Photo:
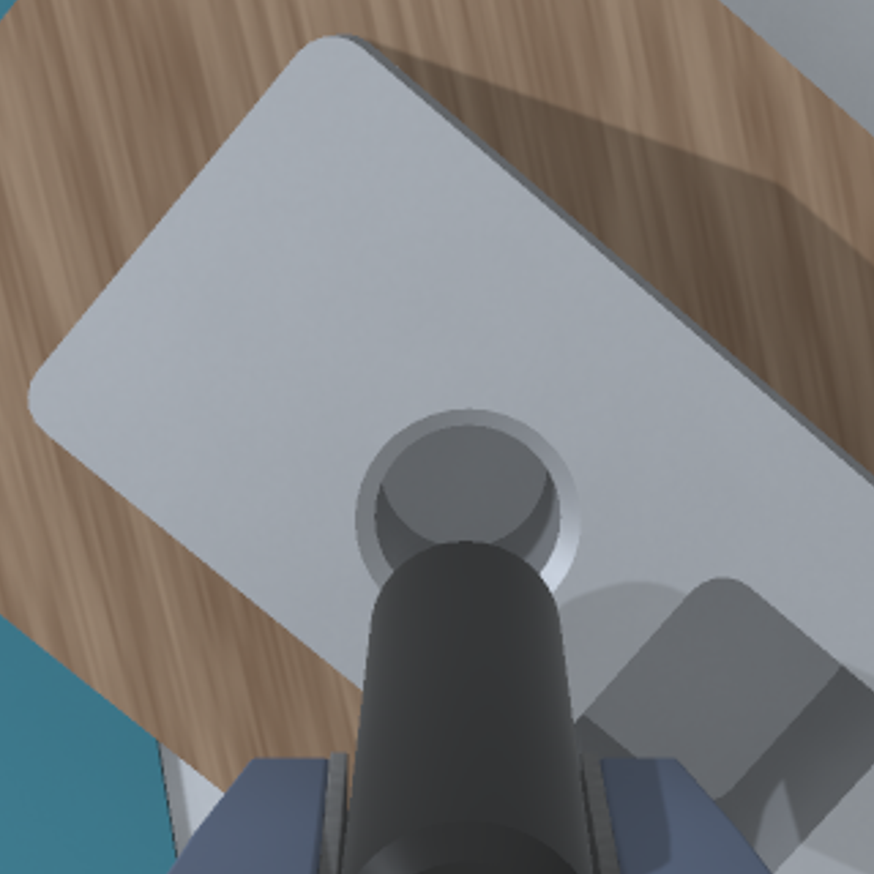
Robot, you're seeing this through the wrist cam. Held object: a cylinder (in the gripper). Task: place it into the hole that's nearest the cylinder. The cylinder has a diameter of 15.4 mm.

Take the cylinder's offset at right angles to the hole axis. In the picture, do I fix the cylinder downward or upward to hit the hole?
Fix it upward in the picture.
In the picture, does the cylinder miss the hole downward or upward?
It misses downward in the picture.
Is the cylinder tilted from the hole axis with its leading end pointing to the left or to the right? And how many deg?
1 deg right
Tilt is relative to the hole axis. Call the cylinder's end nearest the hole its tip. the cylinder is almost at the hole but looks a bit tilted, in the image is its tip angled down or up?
its tip is angled up.
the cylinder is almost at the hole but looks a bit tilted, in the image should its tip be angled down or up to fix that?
its tip should be angled down.
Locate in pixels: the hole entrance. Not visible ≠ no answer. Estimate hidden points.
(467, 520)
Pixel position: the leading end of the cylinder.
(465, 626)
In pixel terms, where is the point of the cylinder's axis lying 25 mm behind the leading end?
(466, 729)
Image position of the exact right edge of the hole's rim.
(561, 520)
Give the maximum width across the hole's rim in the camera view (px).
187
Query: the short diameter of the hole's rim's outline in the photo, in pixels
182
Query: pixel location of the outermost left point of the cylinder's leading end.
(392, 626)
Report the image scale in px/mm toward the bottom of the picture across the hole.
11.7
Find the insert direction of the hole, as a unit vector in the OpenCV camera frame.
[0.00, -0.21, 0.98]
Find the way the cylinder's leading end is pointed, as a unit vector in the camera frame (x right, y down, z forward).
[0.01, -0.27, 0.96]
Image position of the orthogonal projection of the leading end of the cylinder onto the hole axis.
(469, 543)
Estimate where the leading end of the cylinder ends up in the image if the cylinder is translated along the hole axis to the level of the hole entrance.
(463, 600)
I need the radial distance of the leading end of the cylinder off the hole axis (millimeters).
6.9
